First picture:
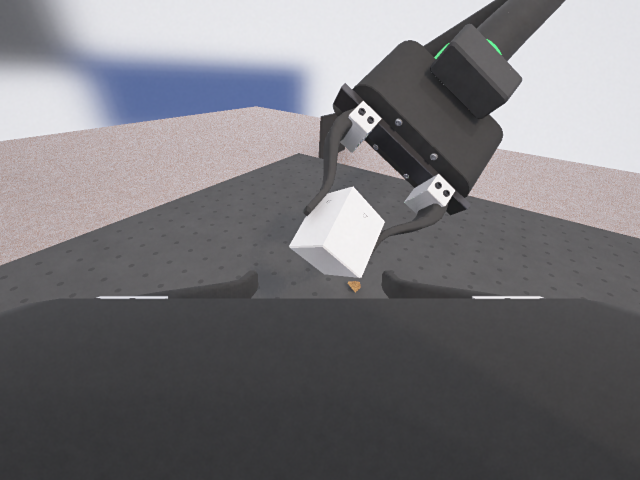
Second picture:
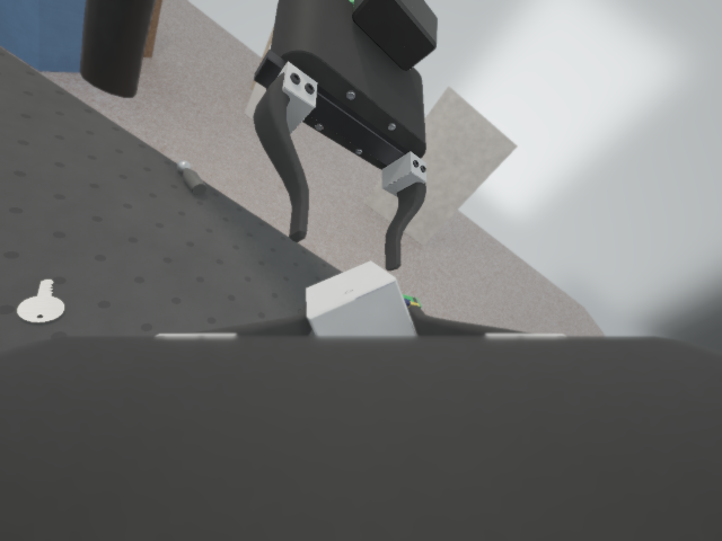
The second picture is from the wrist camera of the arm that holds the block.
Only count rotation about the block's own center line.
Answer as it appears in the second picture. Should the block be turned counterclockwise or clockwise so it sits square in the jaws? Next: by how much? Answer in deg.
21° clockwise

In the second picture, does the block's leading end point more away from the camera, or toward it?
Away
